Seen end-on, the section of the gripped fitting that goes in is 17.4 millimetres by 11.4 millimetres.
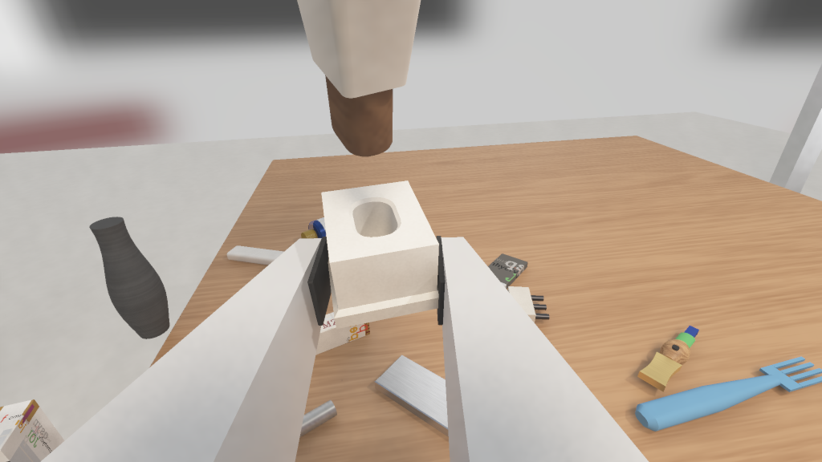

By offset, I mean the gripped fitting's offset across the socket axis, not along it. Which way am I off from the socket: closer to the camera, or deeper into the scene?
Closer to the camera.
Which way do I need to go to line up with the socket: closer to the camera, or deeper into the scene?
Deeper into the scene.
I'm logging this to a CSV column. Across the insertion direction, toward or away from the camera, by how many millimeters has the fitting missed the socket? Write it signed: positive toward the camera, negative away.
1.2
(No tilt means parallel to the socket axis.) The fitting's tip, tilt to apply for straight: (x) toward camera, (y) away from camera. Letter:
x
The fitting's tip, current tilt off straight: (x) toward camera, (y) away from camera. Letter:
y
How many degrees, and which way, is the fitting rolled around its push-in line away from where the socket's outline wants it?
15.6° counterclockwise.
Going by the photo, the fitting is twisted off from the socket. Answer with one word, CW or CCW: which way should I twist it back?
CW
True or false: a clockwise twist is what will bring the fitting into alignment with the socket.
True
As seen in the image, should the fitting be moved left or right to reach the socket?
Right
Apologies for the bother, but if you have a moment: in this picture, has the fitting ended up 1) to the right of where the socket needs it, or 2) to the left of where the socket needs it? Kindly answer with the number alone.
2
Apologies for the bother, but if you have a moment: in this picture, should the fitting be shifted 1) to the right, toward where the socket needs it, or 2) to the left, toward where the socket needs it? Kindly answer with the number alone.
1
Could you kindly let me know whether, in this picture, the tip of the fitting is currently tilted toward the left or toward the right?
The tip is tilted toward the left.
